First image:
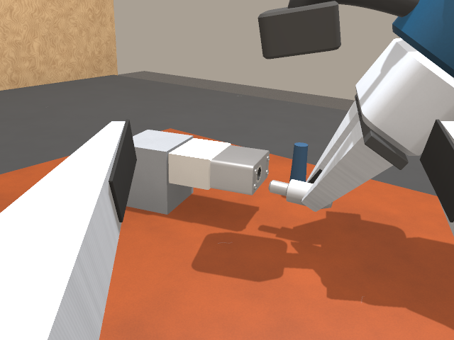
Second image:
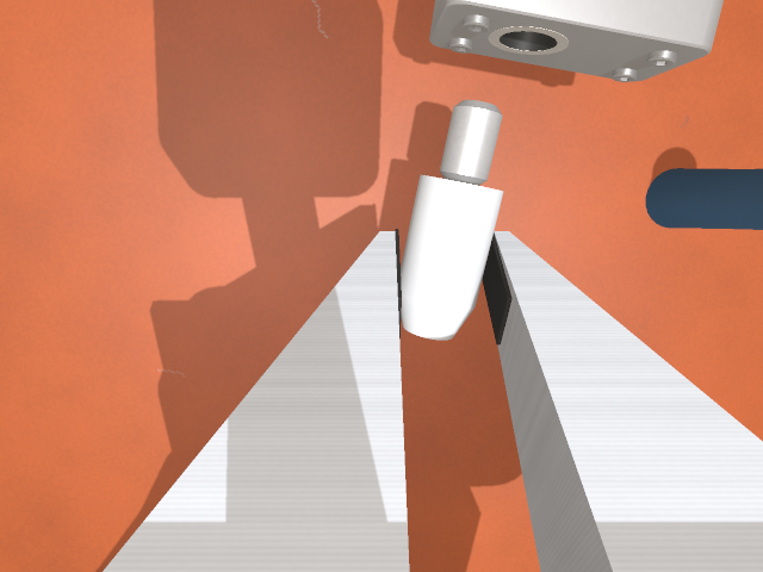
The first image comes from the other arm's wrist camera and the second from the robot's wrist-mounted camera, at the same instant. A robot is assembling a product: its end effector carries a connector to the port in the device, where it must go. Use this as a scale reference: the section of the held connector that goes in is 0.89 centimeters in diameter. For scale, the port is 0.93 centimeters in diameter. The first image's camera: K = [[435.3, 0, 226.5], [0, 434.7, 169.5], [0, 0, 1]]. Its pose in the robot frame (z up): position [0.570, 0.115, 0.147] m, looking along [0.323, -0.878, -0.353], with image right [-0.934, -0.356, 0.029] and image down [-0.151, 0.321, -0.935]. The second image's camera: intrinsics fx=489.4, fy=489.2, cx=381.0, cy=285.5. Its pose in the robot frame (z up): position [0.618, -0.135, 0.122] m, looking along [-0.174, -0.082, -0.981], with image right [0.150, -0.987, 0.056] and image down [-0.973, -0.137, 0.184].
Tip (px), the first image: [270, 185]
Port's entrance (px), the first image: [258, 173]
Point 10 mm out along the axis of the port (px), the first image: [272, 176]
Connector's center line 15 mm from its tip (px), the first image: [291, 190]
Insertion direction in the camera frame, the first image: [-0.93, -0.15, 0.32]
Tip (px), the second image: [479, 104]
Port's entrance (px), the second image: [527, 41]
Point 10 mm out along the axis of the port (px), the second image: [515, 104]
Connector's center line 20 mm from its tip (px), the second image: [454, 215]
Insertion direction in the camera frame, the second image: [0.15, -0.97, -0.17]
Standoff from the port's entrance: 10 mm
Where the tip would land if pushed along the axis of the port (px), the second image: [489, 46]
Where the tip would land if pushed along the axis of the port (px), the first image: [256, 183]

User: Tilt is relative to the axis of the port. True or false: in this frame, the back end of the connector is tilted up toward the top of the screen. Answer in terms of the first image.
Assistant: False

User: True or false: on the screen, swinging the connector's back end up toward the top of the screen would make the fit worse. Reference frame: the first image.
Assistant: False

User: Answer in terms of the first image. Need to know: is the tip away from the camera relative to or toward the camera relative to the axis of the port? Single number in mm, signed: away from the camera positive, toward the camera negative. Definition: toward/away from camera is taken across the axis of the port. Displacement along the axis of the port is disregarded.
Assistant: -2

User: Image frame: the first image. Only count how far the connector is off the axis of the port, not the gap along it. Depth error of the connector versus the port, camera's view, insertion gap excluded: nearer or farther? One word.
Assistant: nearer

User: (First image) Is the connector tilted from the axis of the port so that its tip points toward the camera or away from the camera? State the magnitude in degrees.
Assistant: 1° away

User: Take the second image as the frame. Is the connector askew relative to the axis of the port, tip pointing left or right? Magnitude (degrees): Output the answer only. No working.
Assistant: 3° right

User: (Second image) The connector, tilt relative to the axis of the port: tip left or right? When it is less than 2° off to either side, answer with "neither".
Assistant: Right

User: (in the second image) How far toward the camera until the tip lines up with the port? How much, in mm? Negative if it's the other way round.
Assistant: 4
